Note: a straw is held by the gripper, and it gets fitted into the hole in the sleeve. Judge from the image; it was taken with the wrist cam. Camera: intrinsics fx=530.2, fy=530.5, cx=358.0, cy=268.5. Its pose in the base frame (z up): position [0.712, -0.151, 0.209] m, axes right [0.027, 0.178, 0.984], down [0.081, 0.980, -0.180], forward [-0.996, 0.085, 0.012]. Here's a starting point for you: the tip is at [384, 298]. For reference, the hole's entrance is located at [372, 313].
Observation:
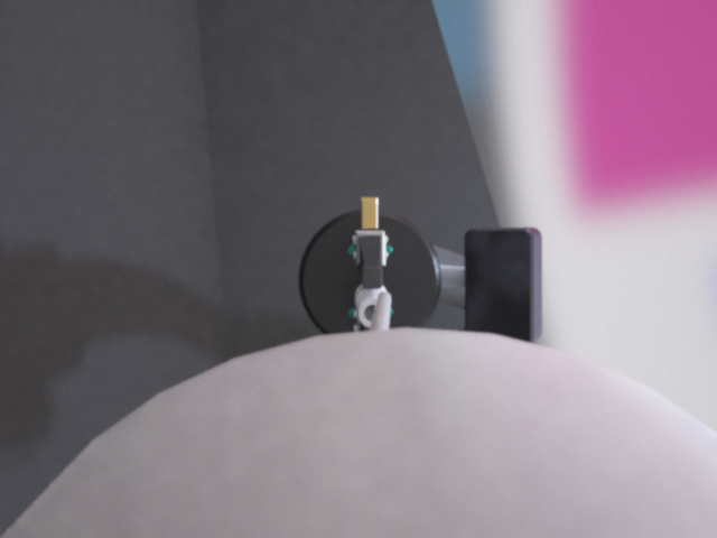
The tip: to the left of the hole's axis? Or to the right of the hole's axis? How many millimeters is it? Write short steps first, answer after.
Tip at [384, 298], hole at [372, 313]
Gap along the axis ≈ 4.2 mm
Pushed straight in, it lands at [383, 296]
Its miss has a component of 10.7 px right
Scale that way ≈ 2.83 px/mm
Offset = 10.7 / 2.83 = 3.8 mm
=> 3.8 mm right
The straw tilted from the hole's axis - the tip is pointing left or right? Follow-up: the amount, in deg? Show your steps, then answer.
Tip at [384, 298]
30 mm back along its center line: [381, 316]
If it were straight, that would be at [387, 313]
The difference has a component of 6.7 px left
At about 3.46 px/mm, that's 6.7 / 3.46 = 1.9 mm
Its tail end leans asin(1.9 / 30) = 4° that way, so its tip points right
=> 4° right
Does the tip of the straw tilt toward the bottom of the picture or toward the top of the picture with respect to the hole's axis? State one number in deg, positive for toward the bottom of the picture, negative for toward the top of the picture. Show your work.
Tip at [384, 298]
30 mm back along its center line: [381, 316]
If it were straight, that would be at [387, 313]
The difference has a component of 2.8 px toward the bottom of the picture
At about 3.42 px/mm, that's 2.8 / 3.42 = 0.8 mm
Its tail end leans asin(0.8 / 30) = 2° that way, so its tip points toward the top of the picture
=> -2
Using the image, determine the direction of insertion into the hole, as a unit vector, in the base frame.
[-1.00, 0.00, 0.04]
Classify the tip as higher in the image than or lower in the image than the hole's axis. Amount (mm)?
5.9 mm higher
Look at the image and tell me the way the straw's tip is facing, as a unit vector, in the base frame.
[-0.99, -0.01, 0.11]
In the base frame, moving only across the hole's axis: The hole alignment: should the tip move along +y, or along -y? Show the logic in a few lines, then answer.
Move right ≈ -3.8 mm, along [0.04, 0.18, 0.98]
Move toward the bottom of the picture ≈ 5.9 mm, along [-0.01, 0.98, -0.18]
y: -3.8 × 0.18 + 5.9 × 0.98 = 5.1 mm
=> +y
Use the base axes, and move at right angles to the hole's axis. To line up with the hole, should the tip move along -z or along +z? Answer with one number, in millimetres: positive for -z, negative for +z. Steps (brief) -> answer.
Move right ≈ -3.8 mm, along [0.04, 0.18, 0.98]
Move toward the bottom of the picture ≈ 5.9 mm, along [-0.01, 0.98, -0.18]
z: -3.8 × 0.98 + 5.9 × -0.18 = -4.8 mm
=> 4.8
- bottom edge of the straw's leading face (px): [384, 305]
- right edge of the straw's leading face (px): [391, 298]
